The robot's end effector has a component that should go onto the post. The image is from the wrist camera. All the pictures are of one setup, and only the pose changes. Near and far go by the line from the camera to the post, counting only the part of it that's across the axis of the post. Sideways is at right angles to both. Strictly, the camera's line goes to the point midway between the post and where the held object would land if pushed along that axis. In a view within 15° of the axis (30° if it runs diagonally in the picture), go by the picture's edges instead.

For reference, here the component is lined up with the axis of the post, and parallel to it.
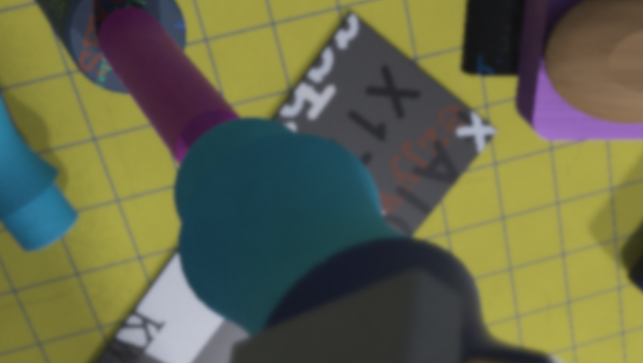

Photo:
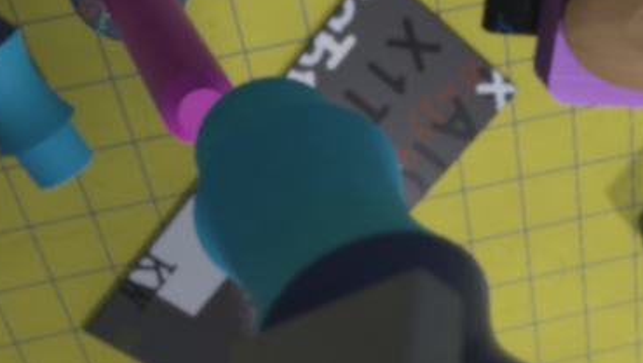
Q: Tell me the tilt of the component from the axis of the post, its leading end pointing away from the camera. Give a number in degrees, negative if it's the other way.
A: -2
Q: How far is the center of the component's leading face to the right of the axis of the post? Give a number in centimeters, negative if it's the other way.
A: 0.41
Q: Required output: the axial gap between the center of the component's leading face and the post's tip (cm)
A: 1.21
